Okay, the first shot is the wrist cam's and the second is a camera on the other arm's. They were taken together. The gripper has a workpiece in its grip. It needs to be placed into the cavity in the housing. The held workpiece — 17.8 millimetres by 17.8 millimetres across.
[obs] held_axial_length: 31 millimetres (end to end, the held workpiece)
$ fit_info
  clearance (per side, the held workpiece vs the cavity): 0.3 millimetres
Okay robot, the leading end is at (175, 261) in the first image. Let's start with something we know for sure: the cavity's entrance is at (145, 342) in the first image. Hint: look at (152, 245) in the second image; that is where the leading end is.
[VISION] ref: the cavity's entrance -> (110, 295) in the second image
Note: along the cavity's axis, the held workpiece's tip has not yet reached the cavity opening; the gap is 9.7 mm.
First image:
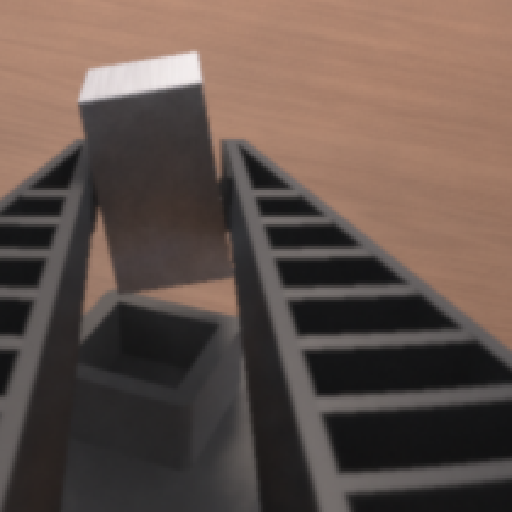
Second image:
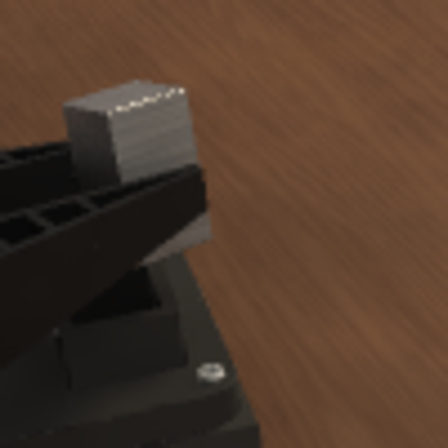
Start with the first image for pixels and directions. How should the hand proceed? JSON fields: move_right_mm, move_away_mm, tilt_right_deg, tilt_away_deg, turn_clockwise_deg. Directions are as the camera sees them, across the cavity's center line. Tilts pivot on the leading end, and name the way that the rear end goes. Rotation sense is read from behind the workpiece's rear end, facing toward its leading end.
{"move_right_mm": -4.9, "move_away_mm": -8.9, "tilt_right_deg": 9, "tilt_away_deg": -4, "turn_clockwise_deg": 24}
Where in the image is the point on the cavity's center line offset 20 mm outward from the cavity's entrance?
(142, 232)
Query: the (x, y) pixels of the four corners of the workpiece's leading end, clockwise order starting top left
(123, 245), (226, 229), (233, 278), (118, 295)
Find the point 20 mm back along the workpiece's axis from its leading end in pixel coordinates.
(154, 146)
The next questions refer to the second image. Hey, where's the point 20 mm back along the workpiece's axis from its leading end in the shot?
(133, 151)
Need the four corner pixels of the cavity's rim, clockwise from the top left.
(60, 284), (146, 265), (162, 306), (72, 327)
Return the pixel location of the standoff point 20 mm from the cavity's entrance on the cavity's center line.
(93, 209)
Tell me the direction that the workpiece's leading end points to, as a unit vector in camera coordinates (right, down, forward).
[0.16, 0.92, 0.36]
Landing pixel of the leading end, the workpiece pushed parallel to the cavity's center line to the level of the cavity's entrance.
(159, 286)
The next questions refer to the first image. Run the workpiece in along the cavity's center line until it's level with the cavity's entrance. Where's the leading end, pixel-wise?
(175, 310)
